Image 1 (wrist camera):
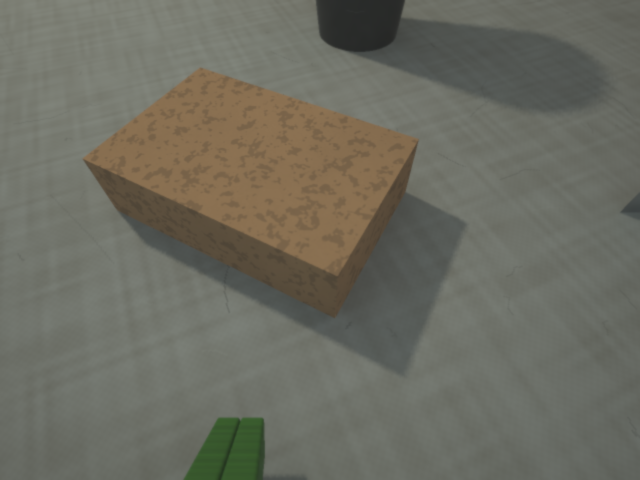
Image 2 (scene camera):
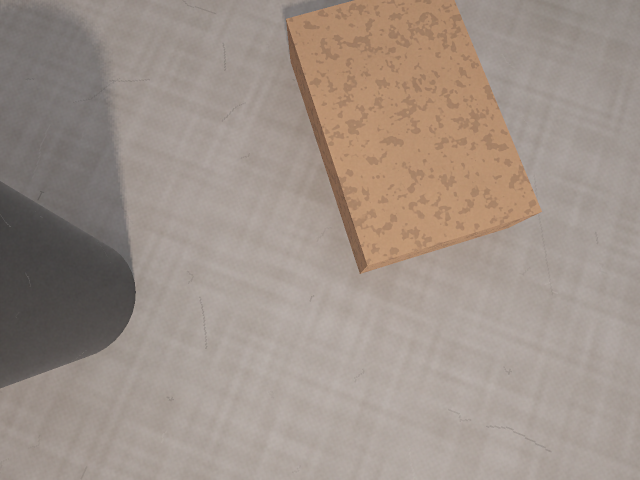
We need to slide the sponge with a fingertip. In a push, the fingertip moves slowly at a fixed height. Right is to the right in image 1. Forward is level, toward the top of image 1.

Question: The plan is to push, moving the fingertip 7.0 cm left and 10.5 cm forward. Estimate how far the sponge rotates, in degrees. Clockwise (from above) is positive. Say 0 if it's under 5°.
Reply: 12

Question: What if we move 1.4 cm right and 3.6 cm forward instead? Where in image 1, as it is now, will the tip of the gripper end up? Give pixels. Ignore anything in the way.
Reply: (298, 314)

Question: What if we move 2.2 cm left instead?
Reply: (157, 437)

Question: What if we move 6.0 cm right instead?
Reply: (464, 437)
